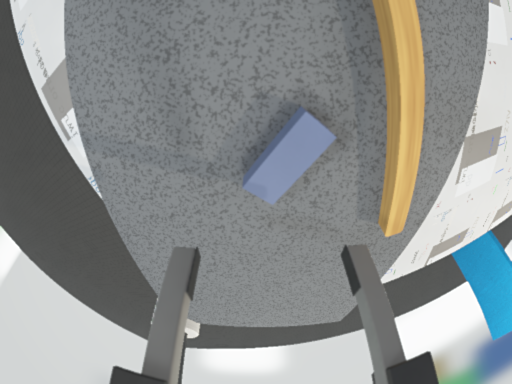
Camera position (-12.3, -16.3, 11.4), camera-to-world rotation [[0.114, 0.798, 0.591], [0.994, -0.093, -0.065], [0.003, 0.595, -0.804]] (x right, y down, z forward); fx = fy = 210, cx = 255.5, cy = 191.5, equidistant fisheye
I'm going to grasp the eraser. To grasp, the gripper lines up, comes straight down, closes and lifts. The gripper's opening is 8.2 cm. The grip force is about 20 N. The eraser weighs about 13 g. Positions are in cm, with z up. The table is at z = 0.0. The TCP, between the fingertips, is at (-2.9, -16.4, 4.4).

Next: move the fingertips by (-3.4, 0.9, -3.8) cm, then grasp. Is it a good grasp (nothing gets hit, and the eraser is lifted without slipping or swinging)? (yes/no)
yes

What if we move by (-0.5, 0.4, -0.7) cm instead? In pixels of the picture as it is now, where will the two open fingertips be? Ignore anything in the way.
(205, 236) and (347, 234)

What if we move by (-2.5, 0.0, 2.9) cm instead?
(168, 270) and (370, 266)

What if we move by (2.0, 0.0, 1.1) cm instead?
(206, 286) and (340, 282)
